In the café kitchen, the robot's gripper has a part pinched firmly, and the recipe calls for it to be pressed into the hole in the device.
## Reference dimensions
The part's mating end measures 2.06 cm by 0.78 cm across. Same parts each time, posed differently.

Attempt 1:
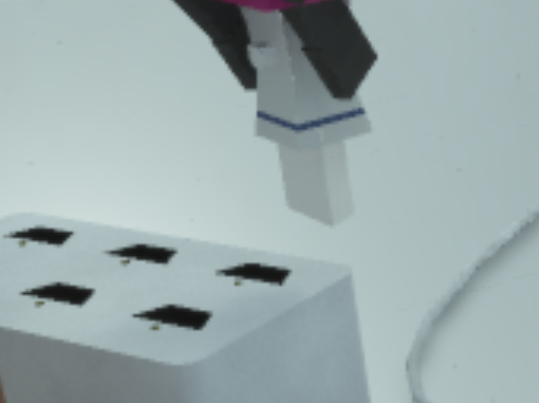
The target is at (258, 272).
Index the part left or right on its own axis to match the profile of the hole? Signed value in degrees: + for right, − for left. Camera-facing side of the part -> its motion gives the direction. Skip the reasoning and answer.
20

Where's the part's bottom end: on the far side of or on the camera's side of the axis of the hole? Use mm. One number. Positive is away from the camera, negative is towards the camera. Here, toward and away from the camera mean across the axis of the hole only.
-14
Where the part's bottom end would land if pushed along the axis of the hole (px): (335, 282)

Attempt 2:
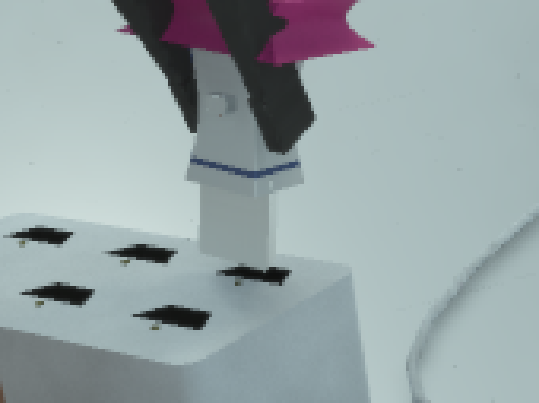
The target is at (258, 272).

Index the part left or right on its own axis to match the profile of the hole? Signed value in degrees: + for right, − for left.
-2

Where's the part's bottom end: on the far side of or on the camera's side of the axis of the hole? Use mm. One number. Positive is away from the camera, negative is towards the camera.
3
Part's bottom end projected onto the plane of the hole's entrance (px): (245, 270)

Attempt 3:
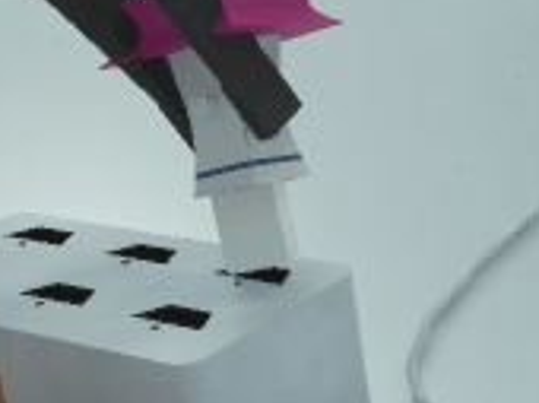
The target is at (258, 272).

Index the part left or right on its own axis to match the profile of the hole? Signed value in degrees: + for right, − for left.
1

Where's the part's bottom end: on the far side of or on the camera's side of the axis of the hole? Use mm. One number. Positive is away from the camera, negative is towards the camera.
-4
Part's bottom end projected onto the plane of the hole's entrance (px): (271, 277)

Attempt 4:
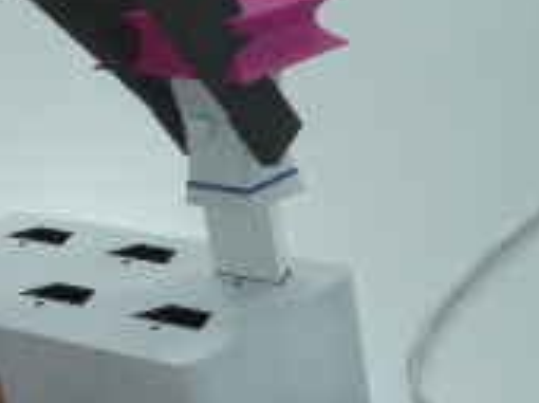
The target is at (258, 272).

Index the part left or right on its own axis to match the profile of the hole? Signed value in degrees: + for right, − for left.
0

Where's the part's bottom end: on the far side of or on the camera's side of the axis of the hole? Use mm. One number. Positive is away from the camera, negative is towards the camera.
0
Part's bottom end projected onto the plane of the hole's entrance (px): (258, 272)

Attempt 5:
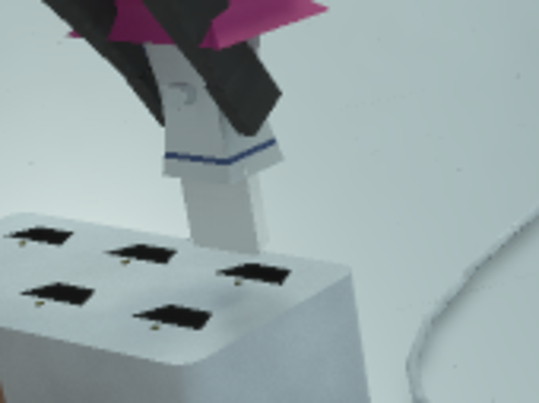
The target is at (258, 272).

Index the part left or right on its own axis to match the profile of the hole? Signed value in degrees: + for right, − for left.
0

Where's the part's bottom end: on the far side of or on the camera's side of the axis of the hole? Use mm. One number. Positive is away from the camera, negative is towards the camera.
-3
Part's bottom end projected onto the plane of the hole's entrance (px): (243, 280)

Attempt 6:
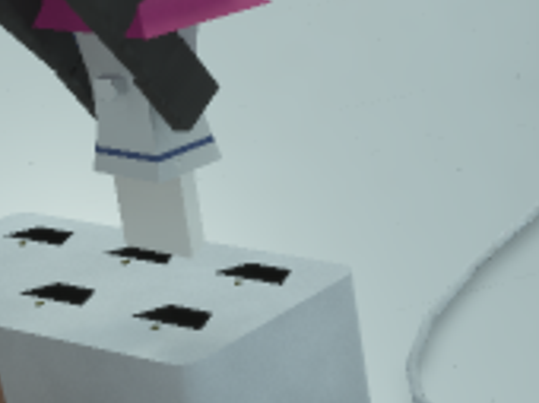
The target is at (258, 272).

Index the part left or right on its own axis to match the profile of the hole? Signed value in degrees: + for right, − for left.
1

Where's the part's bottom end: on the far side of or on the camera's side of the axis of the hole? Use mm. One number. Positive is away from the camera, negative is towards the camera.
-15
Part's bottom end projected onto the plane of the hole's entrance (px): (183, 308)

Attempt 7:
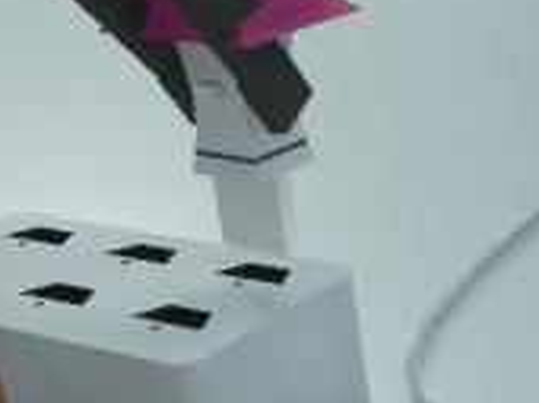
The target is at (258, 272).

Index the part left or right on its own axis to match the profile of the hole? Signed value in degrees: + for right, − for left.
4

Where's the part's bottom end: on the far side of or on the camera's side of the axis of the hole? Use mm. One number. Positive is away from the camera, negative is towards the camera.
-8
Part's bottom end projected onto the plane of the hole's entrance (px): (274, 282)

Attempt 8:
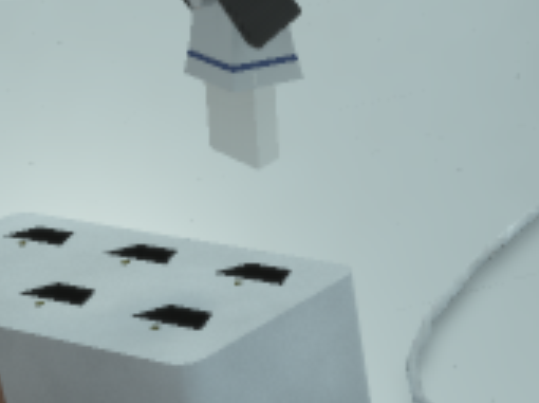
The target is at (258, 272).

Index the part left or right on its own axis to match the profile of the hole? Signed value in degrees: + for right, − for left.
16
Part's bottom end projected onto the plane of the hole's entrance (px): (268, 271)
